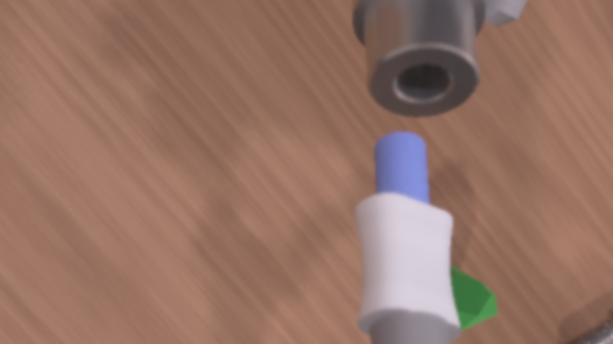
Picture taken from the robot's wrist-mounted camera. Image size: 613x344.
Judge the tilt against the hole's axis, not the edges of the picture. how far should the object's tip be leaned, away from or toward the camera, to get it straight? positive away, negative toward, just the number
+2°
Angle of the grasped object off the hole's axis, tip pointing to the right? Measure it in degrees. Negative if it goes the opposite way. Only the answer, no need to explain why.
0
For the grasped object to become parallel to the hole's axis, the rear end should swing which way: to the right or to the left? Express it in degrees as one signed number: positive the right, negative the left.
0
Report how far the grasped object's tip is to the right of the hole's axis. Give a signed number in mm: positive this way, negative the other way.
-3.3
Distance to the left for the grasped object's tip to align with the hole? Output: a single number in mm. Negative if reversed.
-3.3
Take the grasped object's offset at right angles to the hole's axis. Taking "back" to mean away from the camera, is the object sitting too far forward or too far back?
too far forward
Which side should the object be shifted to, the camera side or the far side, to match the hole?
The far side, 3.6 mm.
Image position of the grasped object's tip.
[399, 146]
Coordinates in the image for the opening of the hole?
[423, 84]
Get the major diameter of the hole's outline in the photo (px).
55
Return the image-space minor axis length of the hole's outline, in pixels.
35
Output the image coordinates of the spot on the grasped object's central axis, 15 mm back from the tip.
[405, 260]
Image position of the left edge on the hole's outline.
[396, 86]
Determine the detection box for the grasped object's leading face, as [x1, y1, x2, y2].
[374, 131, 425, 160]
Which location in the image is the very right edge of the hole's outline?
[450, 81]
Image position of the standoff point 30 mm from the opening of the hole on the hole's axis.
[438, 297]
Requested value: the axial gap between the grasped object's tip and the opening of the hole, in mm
11.8
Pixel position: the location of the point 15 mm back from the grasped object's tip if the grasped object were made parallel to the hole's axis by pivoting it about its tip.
[406, 257]
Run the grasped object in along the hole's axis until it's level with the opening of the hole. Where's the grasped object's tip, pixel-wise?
[395, 66]
